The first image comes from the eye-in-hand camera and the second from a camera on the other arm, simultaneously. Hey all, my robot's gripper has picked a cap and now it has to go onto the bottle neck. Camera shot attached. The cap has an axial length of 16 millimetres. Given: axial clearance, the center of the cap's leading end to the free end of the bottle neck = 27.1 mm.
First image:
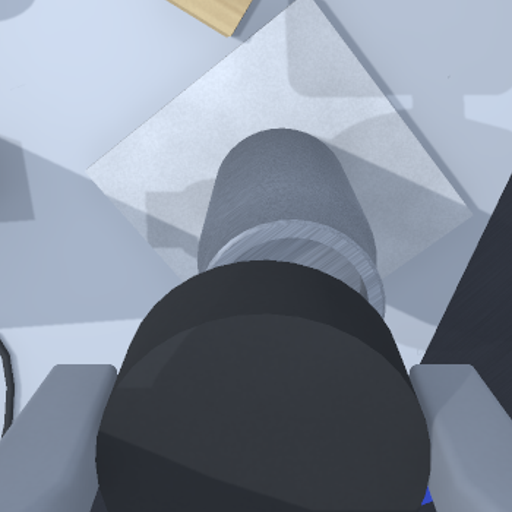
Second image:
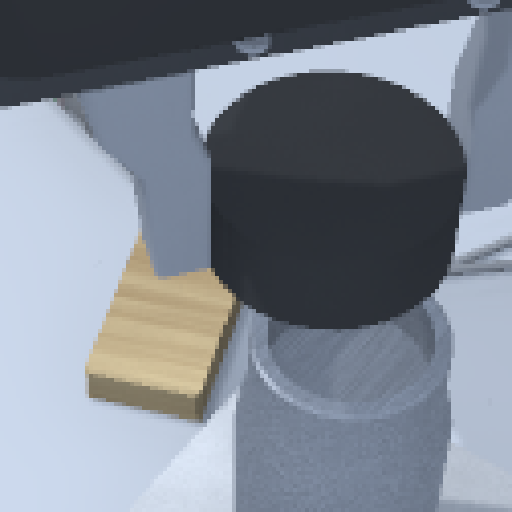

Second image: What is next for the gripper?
Shift the cap 5.5 mm right and 0.9 mm farther from the camera. Then push it straight on.
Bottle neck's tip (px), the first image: (291,310)
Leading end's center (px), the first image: (263,389)
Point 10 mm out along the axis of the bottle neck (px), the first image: (293,337)
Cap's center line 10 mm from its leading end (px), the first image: (263,433)
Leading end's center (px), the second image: (328,233)
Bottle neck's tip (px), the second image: (351,336)
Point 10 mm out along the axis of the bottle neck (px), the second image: (354,299)
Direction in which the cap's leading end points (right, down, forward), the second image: [-0.01, 0.56, 0.83]
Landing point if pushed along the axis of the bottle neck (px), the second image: (320,337)
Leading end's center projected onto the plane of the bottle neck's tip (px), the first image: (263,304)
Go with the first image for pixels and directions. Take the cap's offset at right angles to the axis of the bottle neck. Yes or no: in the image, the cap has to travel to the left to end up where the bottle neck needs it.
No
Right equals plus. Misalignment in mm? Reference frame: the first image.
-5.4 mm
